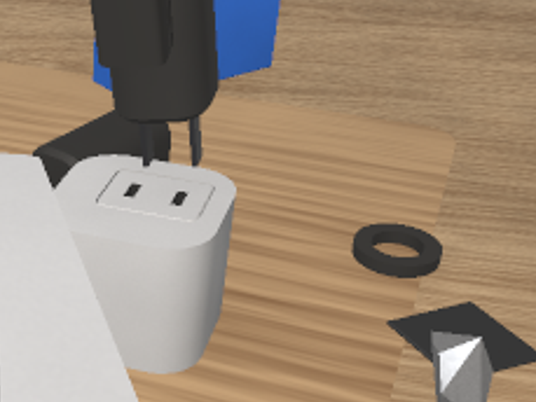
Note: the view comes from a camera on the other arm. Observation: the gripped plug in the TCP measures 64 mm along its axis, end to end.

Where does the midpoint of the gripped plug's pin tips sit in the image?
(172, 162)
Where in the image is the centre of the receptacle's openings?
(155, 194)
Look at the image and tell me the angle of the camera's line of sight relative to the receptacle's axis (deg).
62
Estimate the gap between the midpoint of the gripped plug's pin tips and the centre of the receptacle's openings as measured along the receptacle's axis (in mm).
9.0
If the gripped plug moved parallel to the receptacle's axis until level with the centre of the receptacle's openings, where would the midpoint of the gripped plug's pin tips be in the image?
(170, 192)
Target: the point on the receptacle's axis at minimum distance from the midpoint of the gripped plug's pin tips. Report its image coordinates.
(158, 163)
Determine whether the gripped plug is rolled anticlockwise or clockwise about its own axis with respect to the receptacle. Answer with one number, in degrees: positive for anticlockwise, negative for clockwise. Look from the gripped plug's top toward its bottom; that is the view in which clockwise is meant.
3
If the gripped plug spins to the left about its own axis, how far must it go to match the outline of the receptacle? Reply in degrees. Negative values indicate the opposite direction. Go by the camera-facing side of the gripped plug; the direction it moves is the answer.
3
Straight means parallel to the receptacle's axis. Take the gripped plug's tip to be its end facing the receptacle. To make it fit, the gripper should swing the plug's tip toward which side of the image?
Left
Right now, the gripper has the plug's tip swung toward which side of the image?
Right
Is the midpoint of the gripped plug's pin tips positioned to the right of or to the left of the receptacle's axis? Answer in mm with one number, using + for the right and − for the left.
3.7
